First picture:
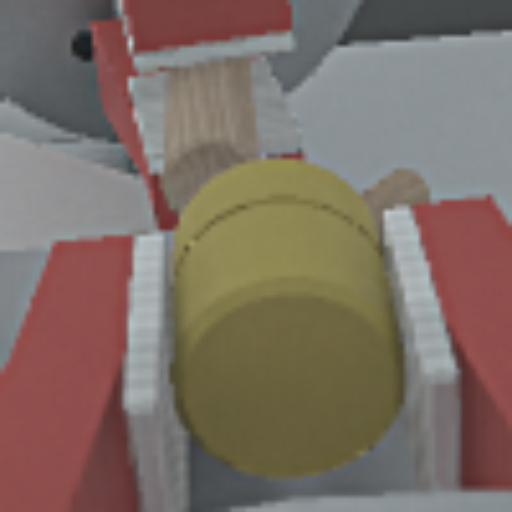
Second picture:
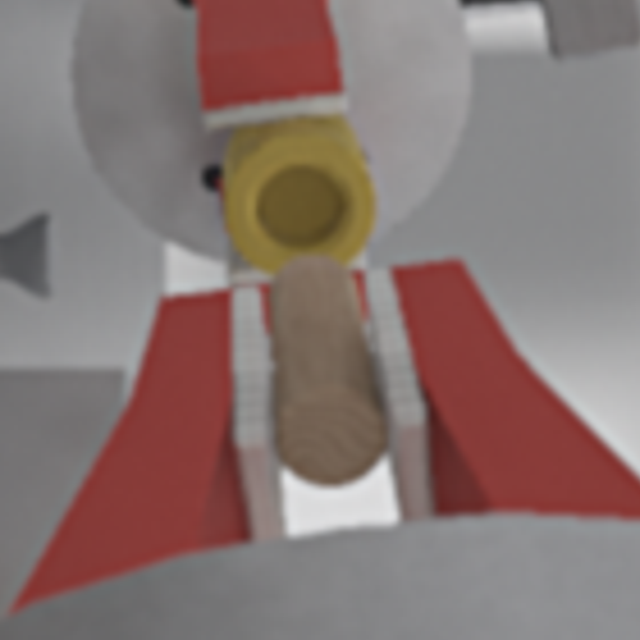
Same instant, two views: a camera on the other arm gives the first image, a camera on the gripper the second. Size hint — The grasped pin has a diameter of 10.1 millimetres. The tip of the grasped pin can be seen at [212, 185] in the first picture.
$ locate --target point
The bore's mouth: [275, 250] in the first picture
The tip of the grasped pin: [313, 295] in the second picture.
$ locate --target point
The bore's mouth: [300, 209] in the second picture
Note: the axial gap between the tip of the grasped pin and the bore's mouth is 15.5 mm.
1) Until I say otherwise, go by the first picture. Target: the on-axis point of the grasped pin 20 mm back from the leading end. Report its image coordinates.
[210, 111]
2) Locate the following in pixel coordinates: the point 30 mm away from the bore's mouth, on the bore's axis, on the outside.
[262, 124]
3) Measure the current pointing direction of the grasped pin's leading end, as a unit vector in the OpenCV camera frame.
[0.01, 0.33, -0.94]
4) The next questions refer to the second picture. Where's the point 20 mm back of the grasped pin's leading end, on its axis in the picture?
[321, 363]
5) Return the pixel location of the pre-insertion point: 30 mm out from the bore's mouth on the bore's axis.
[312, 291]
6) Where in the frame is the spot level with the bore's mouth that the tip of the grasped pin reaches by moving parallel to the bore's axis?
[306, 253]
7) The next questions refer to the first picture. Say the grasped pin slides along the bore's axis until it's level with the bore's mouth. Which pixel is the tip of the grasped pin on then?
[214, 255]
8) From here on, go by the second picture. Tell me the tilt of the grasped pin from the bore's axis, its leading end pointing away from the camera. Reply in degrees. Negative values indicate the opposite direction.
0.0
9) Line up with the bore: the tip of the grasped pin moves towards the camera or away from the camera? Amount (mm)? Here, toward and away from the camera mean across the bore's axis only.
5.7 mm towards
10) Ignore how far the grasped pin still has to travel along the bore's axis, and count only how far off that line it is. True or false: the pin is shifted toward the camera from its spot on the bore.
False
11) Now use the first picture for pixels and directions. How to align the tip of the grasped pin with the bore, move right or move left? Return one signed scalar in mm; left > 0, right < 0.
-5.7
